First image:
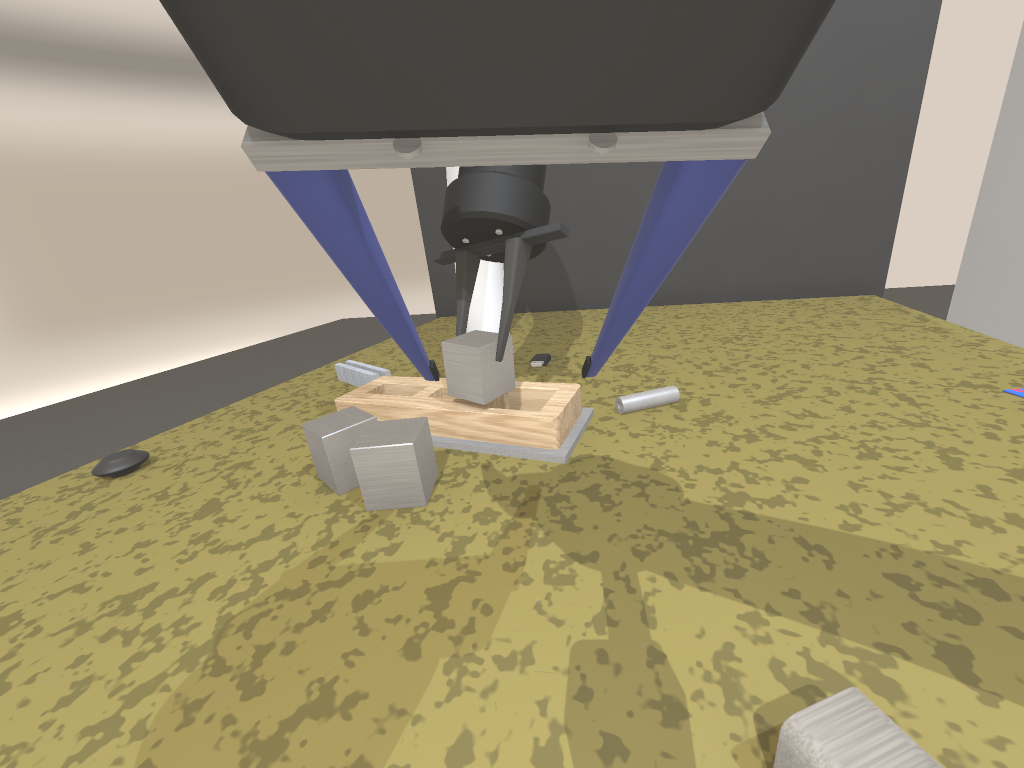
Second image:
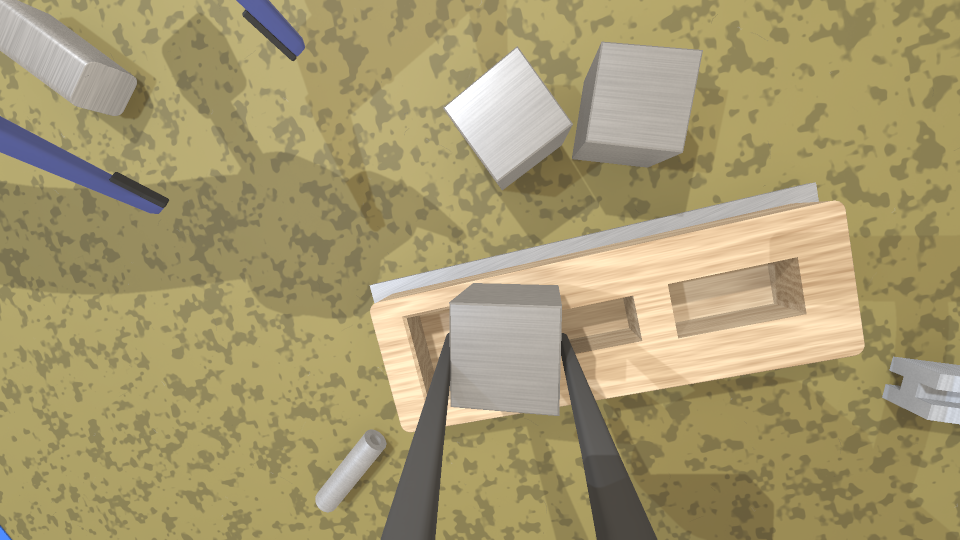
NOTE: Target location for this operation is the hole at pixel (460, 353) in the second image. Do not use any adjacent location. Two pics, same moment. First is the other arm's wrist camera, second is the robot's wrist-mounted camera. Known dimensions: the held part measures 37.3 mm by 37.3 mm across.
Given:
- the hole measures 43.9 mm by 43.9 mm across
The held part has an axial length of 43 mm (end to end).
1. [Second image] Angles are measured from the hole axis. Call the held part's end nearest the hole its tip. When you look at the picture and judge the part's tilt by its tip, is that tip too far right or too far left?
The tip is too far right.

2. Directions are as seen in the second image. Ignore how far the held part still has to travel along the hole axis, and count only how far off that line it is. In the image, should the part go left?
Yes

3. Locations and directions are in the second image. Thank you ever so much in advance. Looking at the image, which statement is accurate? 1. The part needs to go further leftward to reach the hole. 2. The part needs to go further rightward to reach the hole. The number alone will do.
1

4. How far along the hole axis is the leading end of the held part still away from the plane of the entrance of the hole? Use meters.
0.0069 m

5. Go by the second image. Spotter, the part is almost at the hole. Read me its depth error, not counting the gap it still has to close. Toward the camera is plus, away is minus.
+22.8 mm

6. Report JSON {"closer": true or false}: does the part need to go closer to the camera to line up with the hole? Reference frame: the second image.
{"closer": false}

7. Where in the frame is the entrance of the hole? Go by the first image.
(521,397)

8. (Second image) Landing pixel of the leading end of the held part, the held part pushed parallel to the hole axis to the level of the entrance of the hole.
(514,321)

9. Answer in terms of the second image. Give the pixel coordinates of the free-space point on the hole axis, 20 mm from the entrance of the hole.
(453,369)

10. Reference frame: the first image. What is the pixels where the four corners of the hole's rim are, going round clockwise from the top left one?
(483,406), (507,386), (557,388), (538,410)

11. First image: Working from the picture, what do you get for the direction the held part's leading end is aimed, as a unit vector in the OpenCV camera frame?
[0.06, 0.92, 0.38]

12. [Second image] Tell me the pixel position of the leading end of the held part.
(514,325)

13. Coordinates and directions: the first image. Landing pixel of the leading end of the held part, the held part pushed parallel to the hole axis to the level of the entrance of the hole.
(483,400)

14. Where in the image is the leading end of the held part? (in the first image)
(482,391)

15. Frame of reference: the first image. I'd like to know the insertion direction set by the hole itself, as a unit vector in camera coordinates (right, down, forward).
[0.11, 0.93, 0.34]

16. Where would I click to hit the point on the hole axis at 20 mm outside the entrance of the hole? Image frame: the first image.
(518,372)

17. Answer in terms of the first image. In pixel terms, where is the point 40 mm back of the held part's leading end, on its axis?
(477,342)

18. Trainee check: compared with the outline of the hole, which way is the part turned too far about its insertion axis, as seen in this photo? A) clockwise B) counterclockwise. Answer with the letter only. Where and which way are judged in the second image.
A

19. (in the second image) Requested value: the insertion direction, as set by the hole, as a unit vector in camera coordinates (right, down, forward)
[0.11, -0.13, 0.99]

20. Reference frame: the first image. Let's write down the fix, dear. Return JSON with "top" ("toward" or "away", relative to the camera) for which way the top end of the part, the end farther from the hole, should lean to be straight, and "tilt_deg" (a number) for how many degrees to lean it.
{"top": "away", "tilt_deg": 3}

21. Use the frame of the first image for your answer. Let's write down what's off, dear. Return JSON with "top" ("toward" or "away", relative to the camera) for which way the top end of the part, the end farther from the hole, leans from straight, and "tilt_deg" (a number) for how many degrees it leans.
{"top": "toward", "tilt_deg": 3}

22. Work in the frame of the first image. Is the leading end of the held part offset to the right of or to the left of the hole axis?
Left

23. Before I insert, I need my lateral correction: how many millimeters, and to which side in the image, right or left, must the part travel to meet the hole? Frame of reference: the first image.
30.0 mm, right
